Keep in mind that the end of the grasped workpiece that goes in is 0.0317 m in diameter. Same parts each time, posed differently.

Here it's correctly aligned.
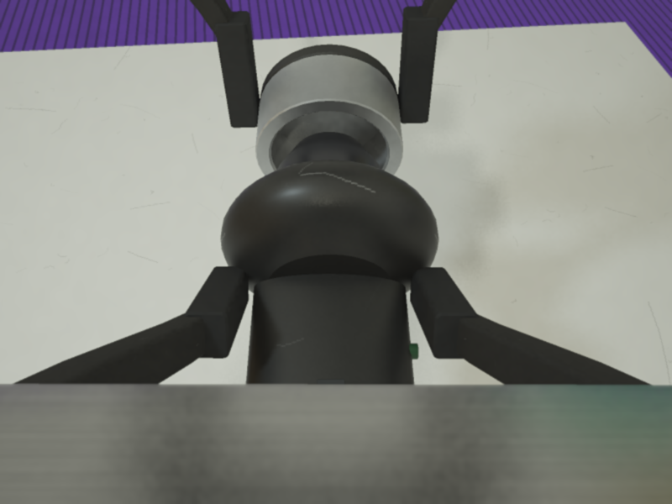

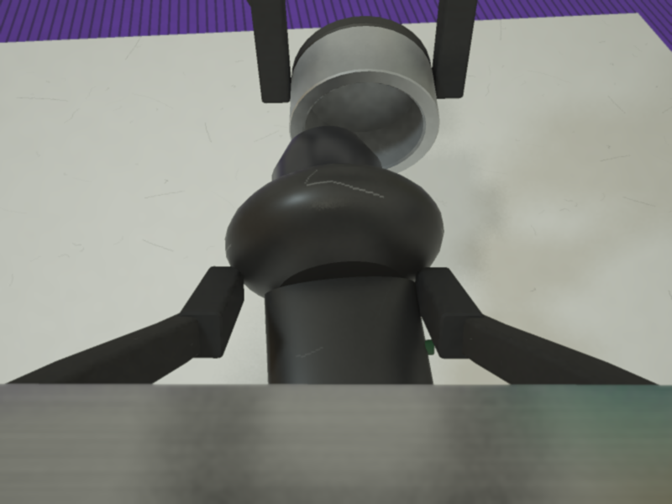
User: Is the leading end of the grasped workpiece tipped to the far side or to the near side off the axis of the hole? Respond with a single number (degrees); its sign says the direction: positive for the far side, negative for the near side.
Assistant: -6
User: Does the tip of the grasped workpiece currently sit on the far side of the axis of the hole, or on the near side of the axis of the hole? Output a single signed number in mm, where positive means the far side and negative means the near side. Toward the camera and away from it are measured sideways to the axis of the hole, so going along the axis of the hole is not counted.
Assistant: 2.1
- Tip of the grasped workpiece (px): (324, 151)
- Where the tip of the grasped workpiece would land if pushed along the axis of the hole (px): (324, 138)

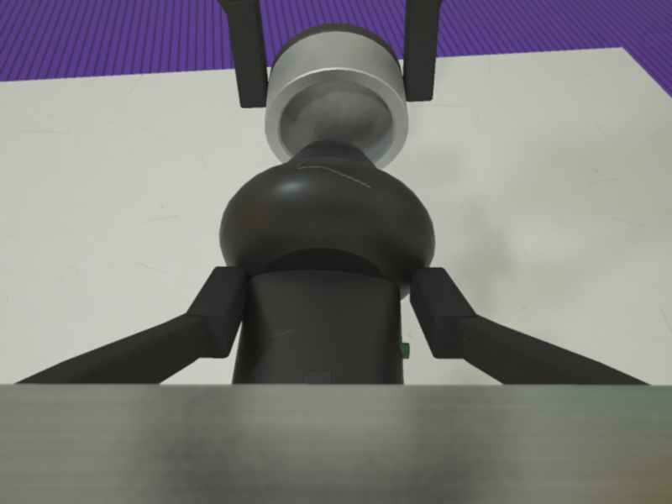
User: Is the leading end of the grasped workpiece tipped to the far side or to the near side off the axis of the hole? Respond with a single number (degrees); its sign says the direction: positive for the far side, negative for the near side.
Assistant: 0
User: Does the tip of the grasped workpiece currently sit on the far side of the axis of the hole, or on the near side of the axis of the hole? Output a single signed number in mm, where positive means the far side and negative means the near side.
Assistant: 6.2
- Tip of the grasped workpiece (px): (332, 167)
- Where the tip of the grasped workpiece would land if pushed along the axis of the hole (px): (331, 147)

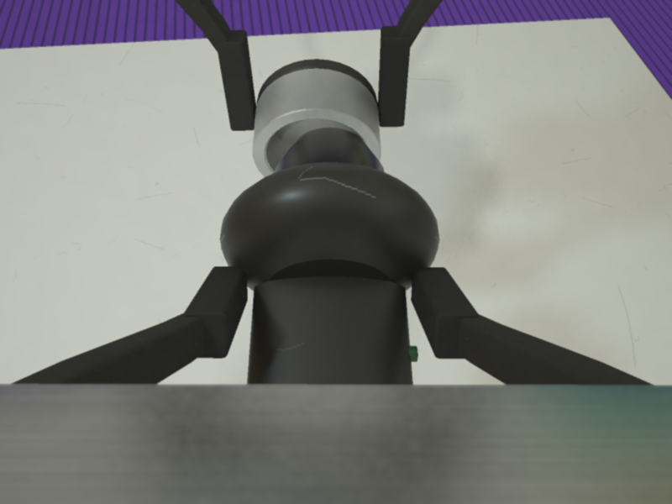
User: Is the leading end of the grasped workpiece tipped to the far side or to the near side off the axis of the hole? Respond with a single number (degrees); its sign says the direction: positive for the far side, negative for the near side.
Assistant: -2
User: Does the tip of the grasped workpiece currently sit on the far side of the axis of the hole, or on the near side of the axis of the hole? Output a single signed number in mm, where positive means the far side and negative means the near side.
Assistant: -21.1
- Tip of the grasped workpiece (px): (329, 153)
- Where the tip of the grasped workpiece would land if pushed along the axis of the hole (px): (329, 111)

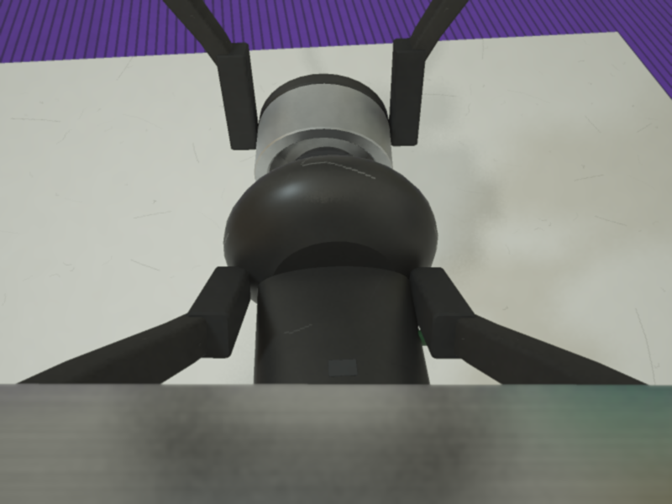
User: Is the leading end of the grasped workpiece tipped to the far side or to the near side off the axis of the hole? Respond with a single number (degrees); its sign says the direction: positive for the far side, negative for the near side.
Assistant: 11
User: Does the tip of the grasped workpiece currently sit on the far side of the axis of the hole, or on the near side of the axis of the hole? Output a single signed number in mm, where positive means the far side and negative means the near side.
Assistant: -3.7
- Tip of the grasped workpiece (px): (325, 176)
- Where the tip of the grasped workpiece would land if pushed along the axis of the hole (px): (325, 171)
